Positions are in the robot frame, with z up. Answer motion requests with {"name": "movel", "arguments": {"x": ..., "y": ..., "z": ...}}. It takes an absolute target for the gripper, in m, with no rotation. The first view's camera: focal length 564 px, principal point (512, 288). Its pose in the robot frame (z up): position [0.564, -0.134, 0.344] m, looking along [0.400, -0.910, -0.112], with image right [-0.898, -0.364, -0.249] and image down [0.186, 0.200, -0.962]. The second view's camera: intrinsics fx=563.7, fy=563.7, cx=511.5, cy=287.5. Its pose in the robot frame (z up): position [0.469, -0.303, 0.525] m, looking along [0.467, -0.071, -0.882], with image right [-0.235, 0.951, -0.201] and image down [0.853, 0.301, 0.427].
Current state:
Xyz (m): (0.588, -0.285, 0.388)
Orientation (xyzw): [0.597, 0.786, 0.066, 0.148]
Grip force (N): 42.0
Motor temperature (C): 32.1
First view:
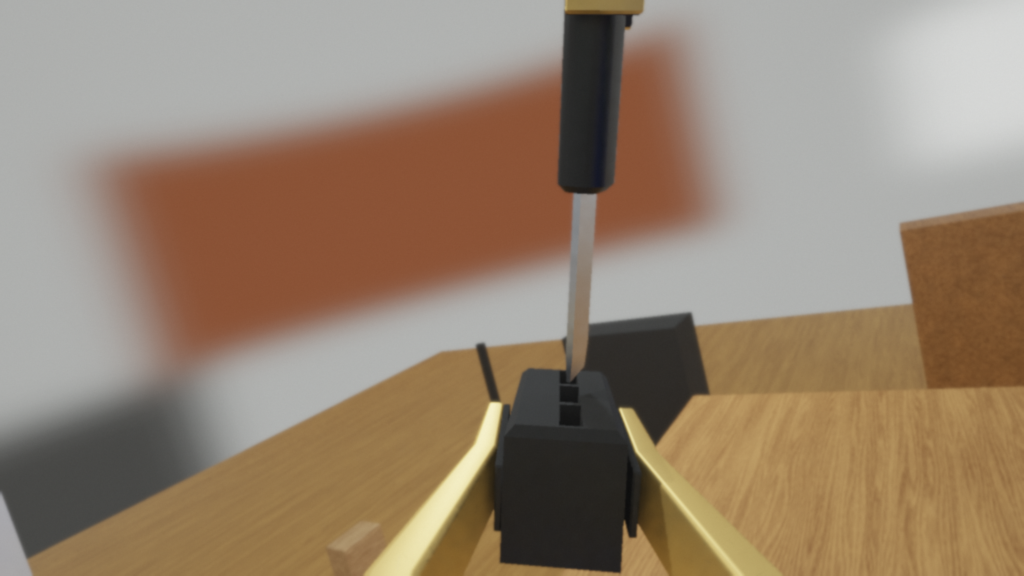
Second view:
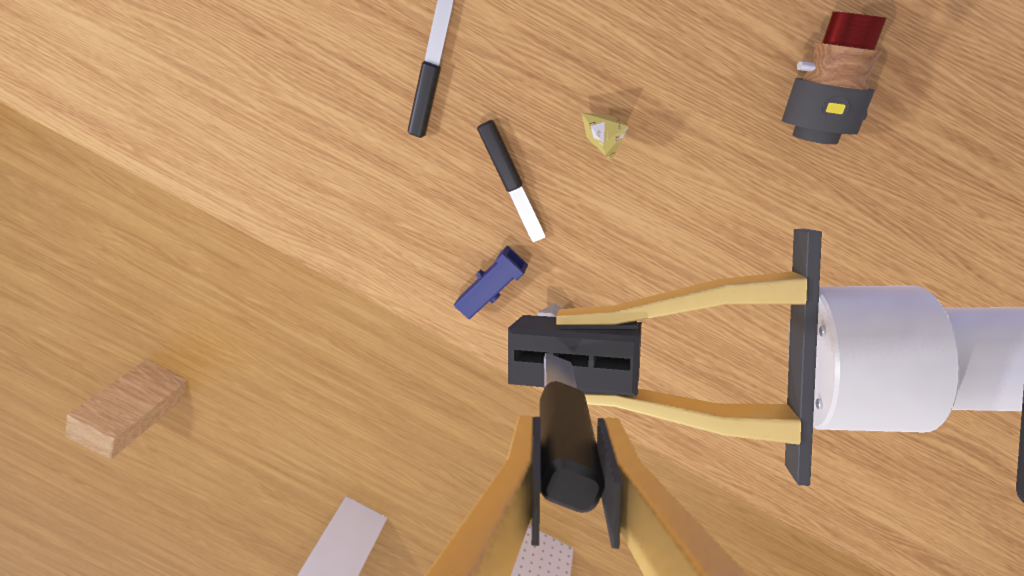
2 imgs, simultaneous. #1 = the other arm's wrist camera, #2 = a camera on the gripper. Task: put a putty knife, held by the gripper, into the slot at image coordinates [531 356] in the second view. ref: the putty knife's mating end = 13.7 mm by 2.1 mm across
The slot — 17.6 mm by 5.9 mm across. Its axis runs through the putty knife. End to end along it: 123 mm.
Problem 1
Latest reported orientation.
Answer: [0.597, 0.786, 0.066, 0.148]
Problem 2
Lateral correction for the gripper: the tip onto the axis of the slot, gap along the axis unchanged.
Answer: {"name": "movel", "arguments": {"x": 0.594, "y": -0.298, "z": 0.388}}
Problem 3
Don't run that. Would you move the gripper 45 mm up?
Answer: {"name": "movel", "arguments": {"x": 0.588, "y": -0.285, "z": 0.433}}
